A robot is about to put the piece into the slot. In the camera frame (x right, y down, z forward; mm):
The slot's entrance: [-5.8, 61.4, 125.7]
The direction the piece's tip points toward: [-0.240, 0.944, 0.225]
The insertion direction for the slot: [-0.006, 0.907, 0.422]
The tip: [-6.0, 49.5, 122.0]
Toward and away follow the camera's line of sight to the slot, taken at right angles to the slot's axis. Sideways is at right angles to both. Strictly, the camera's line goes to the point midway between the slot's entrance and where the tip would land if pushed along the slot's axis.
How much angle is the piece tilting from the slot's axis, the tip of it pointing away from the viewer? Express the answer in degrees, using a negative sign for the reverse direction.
-11
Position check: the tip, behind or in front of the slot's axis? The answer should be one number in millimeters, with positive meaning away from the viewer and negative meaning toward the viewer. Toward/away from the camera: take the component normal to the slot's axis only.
+1.7
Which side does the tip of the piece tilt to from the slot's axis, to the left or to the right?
Left
